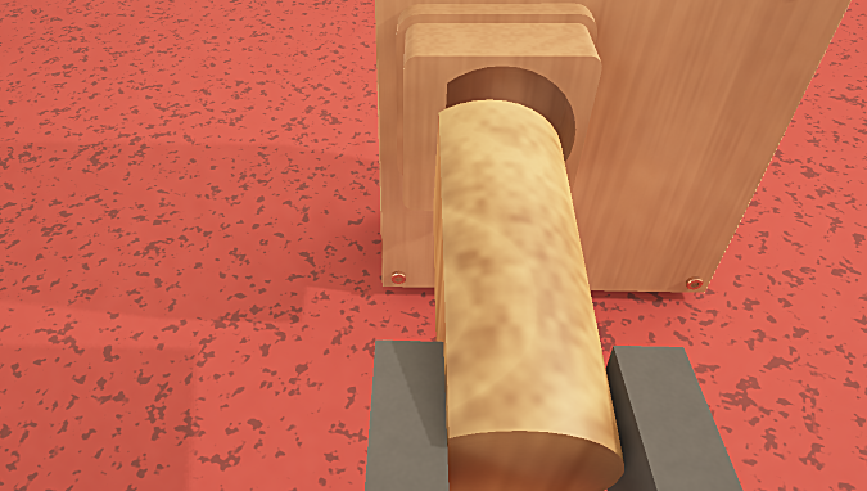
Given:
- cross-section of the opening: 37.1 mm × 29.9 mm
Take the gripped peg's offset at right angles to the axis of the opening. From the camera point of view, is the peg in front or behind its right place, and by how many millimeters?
In front, 4 mm

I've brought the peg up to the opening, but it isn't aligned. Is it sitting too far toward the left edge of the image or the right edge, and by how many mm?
The left edge, 3 mm

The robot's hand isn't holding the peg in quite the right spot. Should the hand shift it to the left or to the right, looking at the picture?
It should shift it to the right.

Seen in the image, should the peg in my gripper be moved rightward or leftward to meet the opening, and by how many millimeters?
Rightward, 3 mm

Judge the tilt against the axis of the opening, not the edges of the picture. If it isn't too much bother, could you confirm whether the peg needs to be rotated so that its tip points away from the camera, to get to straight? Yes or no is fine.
Yes
